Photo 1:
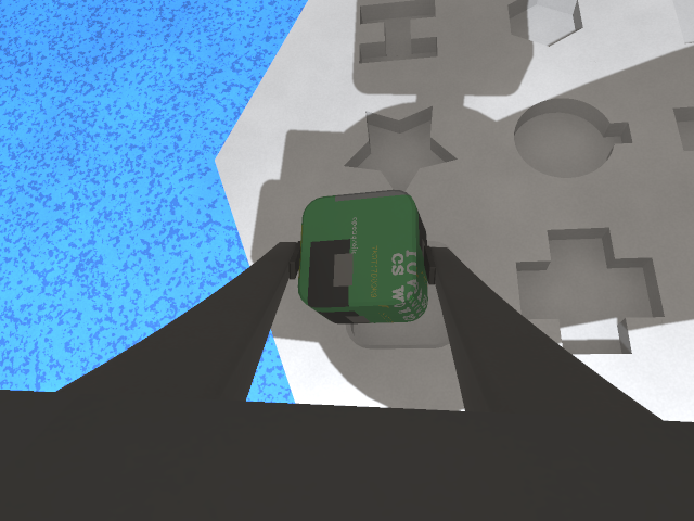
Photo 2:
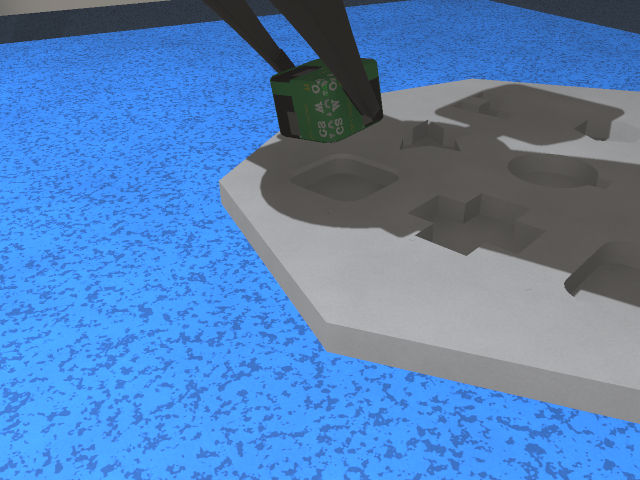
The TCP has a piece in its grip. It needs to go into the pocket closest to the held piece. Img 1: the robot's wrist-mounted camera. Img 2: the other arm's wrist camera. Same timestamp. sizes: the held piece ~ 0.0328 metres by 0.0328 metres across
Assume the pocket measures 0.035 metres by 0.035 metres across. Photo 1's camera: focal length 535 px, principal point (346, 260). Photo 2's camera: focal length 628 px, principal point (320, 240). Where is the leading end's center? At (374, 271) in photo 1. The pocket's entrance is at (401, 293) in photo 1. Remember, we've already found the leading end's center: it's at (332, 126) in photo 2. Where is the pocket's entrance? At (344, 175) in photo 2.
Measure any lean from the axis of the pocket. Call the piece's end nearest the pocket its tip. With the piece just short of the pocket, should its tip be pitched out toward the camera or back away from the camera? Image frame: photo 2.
Back away from the camera

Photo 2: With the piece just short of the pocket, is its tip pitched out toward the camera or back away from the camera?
Out toward the camera

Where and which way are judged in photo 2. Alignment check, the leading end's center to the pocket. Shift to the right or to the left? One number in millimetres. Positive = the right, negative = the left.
4.9

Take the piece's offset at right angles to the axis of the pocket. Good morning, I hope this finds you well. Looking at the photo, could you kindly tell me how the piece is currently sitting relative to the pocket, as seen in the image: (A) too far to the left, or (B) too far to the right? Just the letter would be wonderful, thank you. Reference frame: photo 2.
A

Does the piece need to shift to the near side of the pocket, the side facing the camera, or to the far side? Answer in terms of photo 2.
near

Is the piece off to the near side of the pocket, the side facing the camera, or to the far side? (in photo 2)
far

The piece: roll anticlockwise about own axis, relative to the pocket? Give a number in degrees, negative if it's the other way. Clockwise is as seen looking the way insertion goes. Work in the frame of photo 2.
-1

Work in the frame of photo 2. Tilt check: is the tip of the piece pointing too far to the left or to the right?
right
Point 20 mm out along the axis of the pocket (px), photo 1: (398, 271)
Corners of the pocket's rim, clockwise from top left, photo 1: (351, 247), (451, 243), (457, 343), (349, 344)
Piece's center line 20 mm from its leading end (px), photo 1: (358, 250)
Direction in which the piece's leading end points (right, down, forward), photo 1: [0.28, 0.31, 0.91]
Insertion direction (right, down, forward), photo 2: [0.02, 0.87, 0.50]
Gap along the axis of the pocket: 18.7 mm
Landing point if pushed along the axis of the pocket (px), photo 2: (332, 170)
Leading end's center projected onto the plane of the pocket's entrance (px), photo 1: (380, 291)

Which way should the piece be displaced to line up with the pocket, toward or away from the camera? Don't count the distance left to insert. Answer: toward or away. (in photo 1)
toward

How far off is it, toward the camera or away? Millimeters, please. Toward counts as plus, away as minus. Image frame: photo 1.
-2.1 mm
